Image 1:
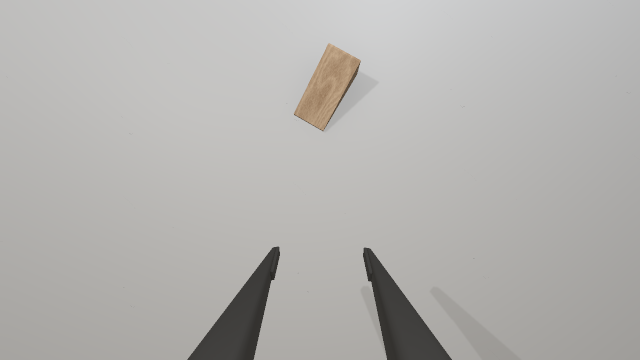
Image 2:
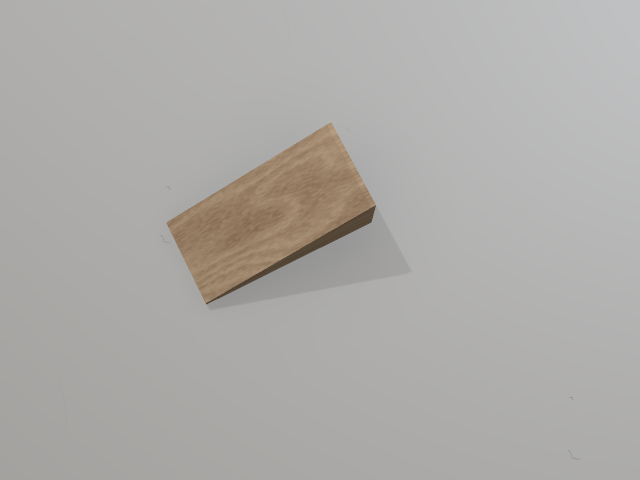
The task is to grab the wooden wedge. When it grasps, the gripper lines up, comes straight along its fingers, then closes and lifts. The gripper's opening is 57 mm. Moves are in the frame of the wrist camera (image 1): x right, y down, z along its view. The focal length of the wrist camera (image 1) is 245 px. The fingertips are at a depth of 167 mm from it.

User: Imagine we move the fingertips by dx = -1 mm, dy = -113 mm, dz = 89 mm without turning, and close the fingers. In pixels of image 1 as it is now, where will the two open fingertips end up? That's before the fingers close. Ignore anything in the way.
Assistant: [292, 118] and [346, 118]

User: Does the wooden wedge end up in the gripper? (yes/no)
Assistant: no
